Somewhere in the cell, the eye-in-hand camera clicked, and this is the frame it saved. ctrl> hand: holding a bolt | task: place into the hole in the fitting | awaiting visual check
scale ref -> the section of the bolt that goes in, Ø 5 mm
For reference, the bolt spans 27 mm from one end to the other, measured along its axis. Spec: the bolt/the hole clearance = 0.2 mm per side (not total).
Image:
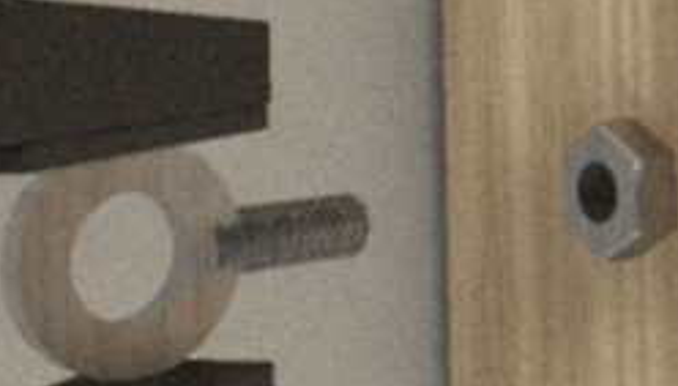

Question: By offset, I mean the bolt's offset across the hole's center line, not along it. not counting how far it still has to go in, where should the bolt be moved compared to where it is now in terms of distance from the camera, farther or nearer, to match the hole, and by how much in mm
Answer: farther, 1.4 mm
